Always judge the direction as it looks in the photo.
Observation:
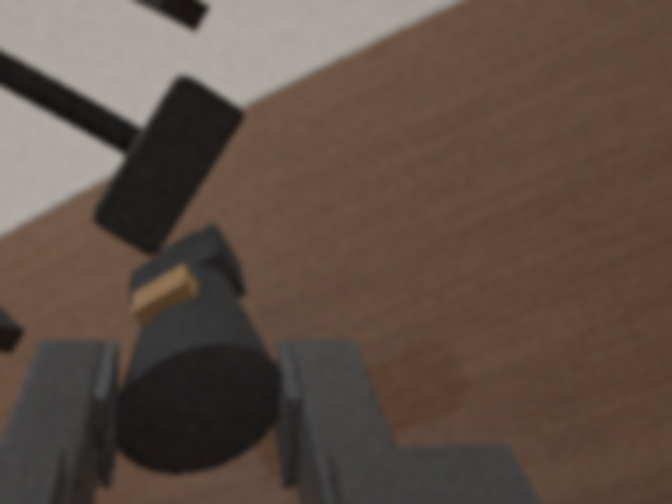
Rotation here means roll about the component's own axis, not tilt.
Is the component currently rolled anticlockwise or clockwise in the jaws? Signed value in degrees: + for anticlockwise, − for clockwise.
31.6

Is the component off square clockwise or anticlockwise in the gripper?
anticlockwise
